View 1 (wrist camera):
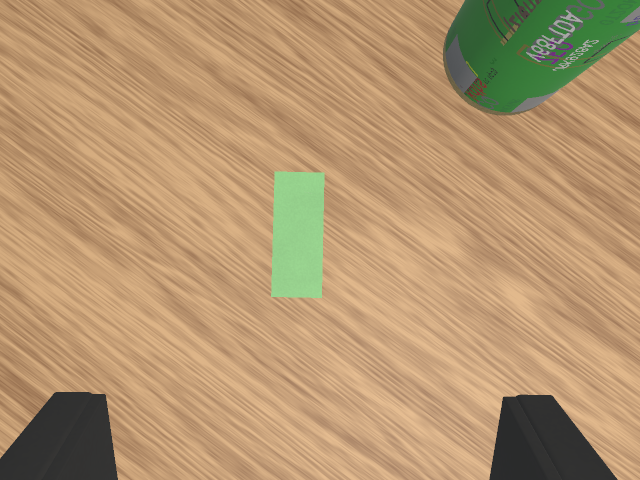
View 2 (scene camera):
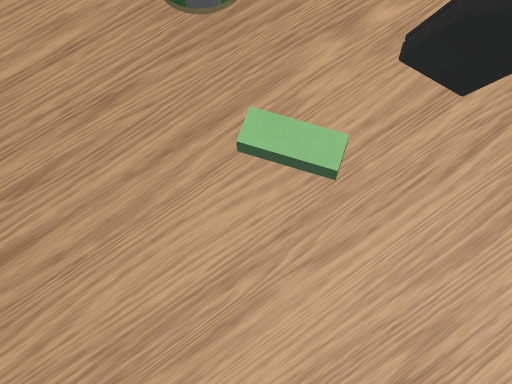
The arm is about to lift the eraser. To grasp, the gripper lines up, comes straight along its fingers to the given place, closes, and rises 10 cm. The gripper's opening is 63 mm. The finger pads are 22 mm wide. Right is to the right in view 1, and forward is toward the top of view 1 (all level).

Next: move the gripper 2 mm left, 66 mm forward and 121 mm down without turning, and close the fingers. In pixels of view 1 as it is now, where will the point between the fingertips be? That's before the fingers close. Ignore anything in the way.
(302, 182)

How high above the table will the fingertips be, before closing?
17 mm

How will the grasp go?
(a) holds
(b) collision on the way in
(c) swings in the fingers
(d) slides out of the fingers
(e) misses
e

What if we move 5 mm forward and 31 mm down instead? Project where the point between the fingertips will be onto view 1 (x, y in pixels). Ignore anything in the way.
(305, 383)
